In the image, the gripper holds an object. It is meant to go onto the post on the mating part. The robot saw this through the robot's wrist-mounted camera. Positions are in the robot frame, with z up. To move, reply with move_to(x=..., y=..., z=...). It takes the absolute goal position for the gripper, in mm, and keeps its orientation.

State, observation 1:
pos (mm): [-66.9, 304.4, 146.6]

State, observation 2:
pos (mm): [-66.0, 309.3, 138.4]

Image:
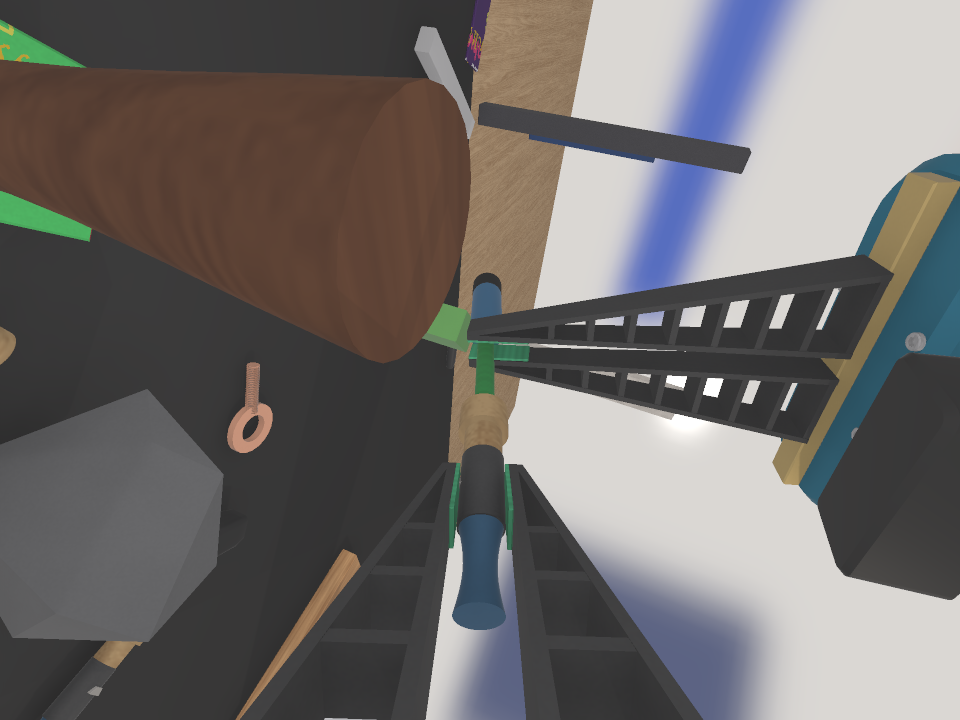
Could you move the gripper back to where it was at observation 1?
move_to(x=-66.9, y=304.4, z=146.6)
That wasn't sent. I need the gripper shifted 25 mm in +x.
move_to(x=-41.0, y=309.3, z=138.4)
